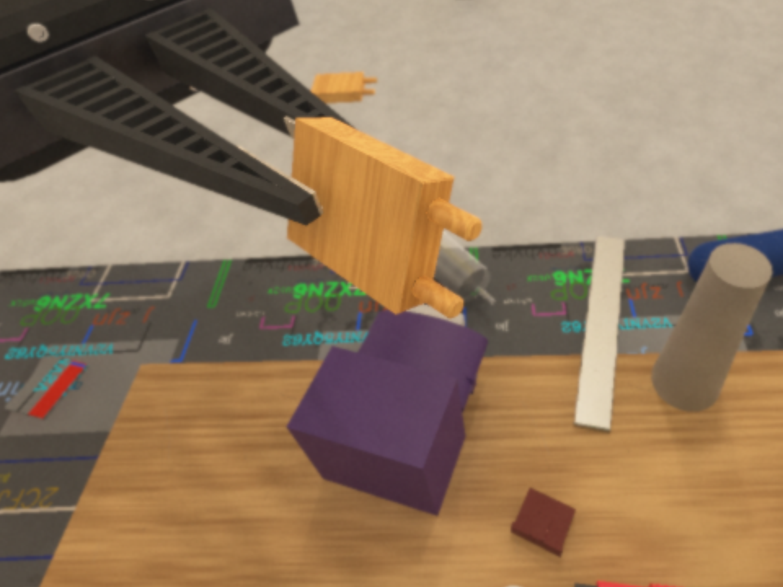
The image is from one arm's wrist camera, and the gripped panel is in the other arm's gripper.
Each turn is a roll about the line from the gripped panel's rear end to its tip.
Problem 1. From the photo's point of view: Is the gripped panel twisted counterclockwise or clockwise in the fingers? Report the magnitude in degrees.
Clockwise, 27°
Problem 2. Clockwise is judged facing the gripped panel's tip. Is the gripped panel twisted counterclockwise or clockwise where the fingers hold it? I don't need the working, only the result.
Clockwise
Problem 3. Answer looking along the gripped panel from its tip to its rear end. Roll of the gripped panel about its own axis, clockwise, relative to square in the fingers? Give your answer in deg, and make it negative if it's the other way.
27
